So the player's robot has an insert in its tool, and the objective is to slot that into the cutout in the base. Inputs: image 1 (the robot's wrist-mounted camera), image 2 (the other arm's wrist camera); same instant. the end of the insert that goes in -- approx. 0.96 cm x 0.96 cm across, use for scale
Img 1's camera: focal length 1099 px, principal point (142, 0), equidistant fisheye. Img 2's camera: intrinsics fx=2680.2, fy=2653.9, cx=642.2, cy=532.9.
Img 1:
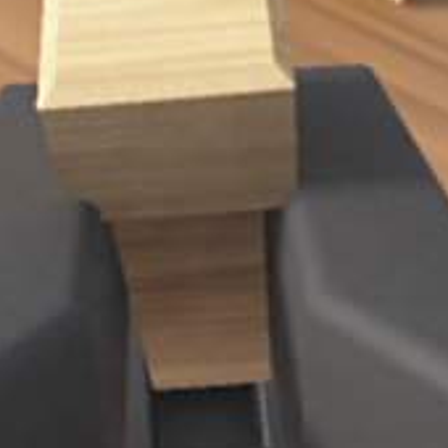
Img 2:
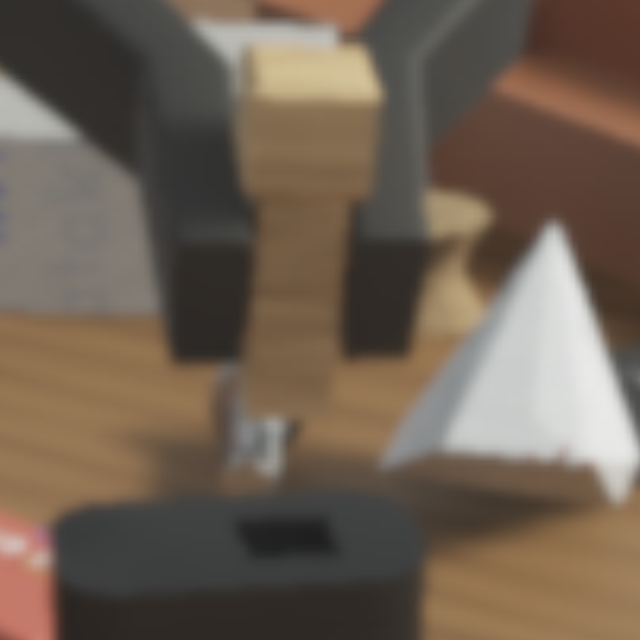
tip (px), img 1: (209, 334)
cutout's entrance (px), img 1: (205, 399)
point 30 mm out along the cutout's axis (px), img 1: (200, 275)
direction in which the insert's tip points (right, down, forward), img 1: [0.11, 0.70, 0.71]
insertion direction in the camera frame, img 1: [0.06, 0.63, 0.78]
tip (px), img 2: (283, 400)
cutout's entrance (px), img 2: (286, 534)
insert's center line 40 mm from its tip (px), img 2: (308, 74)
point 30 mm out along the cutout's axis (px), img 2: (289, 297)
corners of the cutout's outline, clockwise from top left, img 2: (234, 517), (325, 512), (339, 552), (246, 557)
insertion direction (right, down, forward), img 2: [-0.07, 0.90, 0.43]
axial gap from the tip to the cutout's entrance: 17 mm
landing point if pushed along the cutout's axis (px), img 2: (282, 535)
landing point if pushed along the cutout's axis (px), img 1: (210, 397)

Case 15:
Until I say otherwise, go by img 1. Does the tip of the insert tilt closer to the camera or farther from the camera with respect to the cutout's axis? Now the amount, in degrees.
closer, 5.6°

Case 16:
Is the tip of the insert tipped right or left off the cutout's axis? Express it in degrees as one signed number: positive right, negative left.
2.8

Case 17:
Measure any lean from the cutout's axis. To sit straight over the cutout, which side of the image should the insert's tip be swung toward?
Left
